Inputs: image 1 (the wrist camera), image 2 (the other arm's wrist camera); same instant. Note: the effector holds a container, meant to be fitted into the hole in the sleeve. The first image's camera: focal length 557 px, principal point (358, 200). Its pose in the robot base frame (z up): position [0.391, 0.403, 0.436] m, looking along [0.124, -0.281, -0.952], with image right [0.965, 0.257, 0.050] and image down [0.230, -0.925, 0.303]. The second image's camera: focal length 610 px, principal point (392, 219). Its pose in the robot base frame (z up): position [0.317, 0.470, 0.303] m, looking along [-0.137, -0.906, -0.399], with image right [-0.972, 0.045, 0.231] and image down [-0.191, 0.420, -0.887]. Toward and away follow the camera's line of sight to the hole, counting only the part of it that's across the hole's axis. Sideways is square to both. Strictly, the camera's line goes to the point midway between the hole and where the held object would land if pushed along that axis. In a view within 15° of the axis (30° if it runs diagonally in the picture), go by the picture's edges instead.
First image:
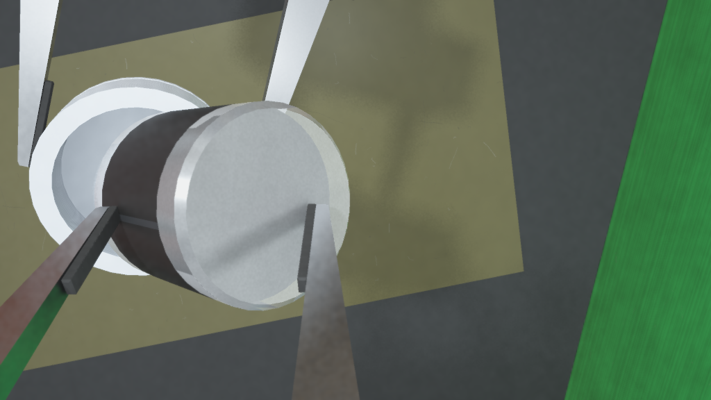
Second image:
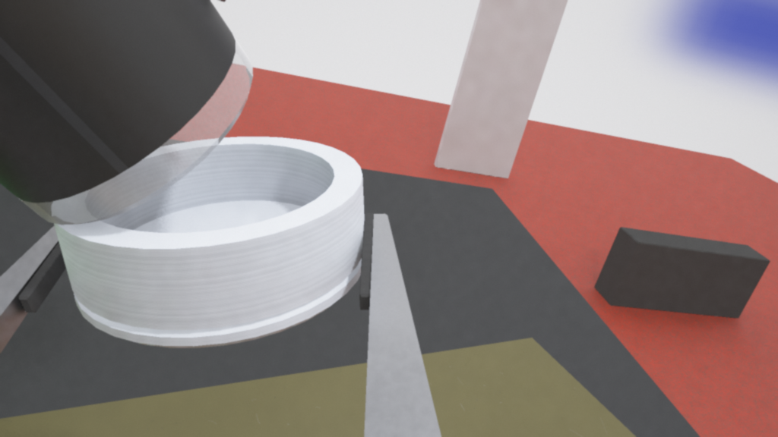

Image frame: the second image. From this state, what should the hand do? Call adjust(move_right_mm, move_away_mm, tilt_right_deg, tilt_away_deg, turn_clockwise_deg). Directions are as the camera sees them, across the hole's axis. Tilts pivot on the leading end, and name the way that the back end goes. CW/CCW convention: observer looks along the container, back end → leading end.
adjust(12.6, 0.0, 28, 12, 0)
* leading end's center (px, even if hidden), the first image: (178, 194)
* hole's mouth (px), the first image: (141, 186)
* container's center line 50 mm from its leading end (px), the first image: (261, 205)
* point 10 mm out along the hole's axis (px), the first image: (139, 196)
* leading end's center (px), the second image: (148, 133)
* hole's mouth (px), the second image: (215, 180)
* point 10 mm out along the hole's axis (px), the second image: (209, 140)
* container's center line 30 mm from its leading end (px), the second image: (45, 18)
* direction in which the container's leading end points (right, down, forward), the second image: [0.39, 0.64, 0.67]
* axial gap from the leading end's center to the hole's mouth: 1.31 cm
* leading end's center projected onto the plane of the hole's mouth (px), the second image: (159, 188)
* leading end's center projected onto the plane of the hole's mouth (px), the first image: (178, 182)

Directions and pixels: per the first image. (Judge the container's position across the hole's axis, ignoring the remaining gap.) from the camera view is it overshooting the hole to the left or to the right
to the right
